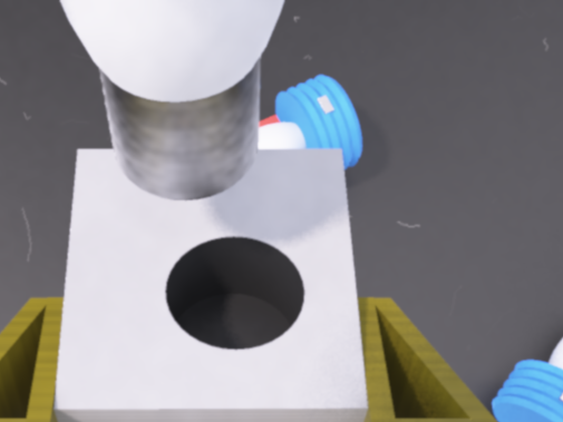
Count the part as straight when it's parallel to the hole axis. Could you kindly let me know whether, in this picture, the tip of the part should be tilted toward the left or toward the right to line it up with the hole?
The tip should be tilted toward the left.

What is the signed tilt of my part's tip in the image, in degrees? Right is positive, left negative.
2°

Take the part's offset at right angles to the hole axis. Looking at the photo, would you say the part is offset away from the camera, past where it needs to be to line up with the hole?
Yes

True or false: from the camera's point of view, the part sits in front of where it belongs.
False

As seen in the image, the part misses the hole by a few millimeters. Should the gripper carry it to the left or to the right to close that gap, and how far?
To the right, 4.0 mm
